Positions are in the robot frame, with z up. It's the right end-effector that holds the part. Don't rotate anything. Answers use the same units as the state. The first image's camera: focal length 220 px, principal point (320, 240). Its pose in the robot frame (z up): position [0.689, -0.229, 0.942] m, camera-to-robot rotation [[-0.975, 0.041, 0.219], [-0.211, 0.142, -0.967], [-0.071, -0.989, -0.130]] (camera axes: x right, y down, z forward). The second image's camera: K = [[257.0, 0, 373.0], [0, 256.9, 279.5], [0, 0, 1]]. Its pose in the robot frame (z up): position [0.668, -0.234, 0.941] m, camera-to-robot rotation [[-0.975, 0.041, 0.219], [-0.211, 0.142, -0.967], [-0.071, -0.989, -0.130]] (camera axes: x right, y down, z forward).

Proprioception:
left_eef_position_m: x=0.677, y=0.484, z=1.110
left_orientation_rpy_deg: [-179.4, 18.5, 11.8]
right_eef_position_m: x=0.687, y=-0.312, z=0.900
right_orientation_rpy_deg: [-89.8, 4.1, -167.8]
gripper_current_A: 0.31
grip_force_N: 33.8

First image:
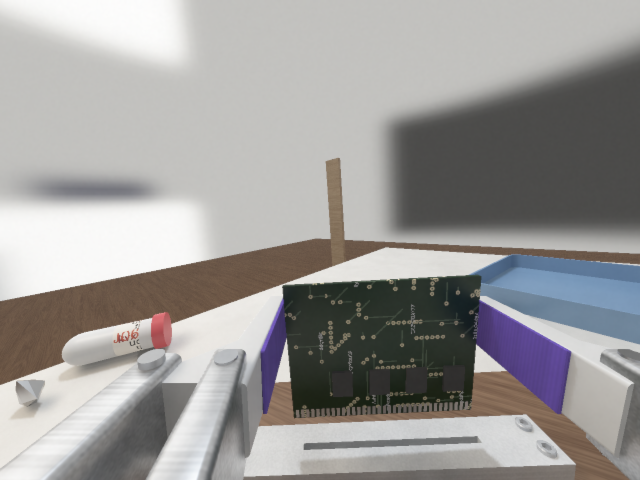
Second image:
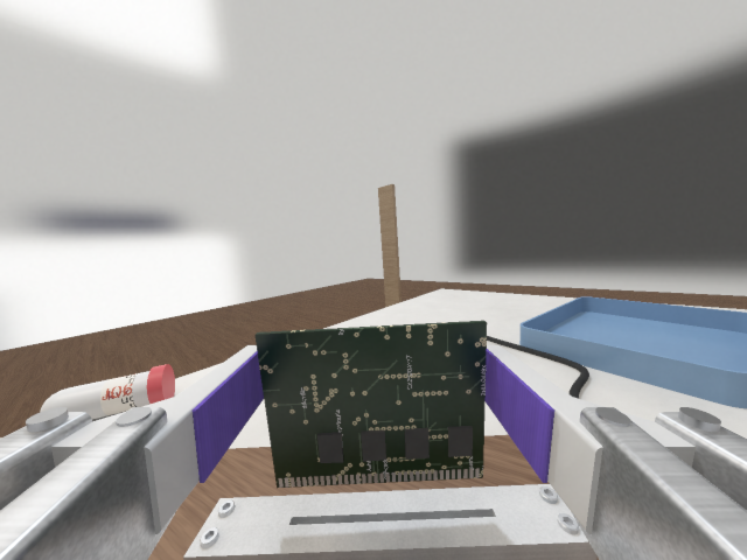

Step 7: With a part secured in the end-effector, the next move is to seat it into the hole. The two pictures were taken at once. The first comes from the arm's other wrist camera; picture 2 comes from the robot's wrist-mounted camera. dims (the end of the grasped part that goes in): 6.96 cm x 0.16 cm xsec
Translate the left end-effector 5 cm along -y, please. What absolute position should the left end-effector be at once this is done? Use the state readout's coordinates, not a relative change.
x=0.677, y=0.434, z=1.110
